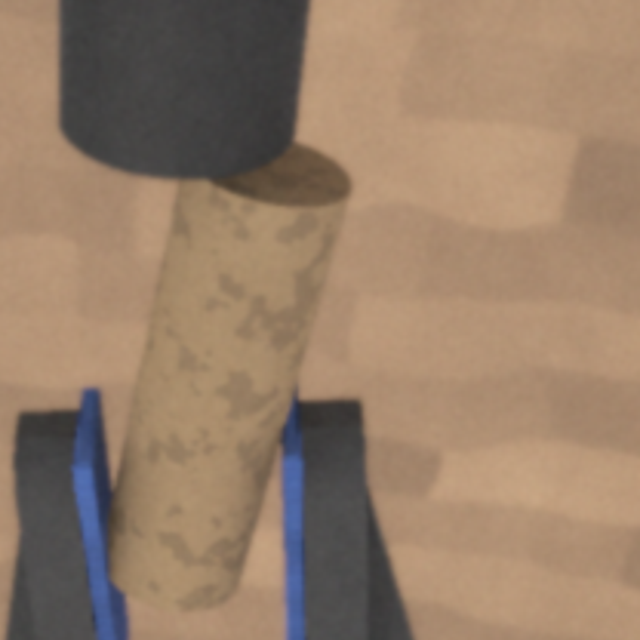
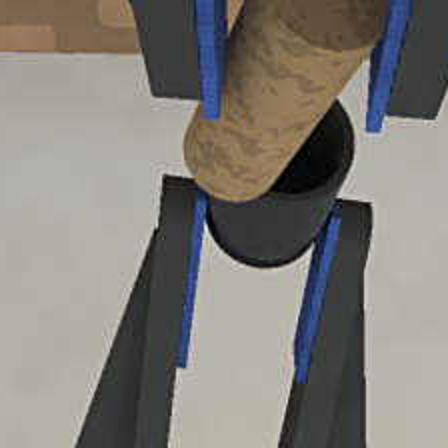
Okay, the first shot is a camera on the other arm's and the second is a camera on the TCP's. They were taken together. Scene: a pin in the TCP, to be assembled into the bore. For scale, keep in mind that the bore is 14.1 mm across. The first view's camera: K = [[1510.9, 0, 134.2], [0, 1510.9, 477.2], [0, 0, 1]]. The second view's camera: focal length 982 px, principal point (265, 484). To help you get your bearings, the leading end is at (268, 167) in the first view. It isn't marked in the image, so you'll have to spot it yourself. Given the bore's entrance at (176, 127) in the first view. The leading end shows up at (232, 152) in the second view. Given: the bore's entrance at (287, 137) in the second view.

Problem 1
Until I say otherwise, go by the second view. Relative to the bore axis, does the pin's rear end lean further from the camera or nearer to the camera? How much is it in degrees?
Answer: 1 degree nearer
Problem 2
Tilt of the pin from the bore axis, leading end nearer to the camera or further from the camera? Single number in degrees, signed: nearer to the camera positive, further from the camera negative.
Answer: -1
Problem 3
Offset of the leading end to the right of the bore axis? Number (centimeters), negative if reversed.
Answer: -0.6
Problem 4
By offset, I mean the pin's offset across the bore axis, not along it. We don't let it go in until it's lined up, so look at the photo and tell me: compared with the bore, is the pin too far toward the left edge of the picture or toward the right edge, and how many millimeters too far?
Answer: Toward the left edge, 6 mm
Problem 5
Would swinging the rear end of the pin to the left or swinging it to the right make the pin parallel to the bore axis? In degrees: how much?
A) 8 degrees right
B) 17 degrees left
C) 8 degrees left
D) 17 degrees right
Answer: C
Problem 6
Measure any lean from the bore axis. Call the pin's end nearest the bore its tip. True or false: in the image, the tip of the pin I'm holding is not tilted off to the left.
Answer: False
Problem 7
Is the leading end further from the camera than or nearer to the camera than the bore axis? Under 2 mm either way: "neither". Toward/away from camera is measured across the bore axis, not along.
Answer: Nearer
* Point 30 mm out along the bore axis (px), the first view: (156, 468)
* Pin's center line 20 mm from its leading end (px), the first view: (209, 409)
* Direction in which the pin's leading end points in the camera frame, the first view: [0.17, -0.80, -0.58]
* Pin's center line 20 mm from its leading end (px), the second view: (280, 71)
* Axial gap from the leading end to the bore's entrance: 0.1 cm
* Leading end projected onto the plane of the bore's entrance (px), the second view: (231, 156)
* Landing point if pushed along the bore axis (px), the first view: (270, 154)
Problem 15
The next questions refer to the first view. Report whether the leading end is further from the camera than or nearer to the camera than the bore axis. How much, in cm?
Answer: 0.3 cm nearer
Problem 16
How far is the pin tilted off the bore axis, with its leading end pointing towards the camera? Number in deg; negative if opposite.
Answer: -3
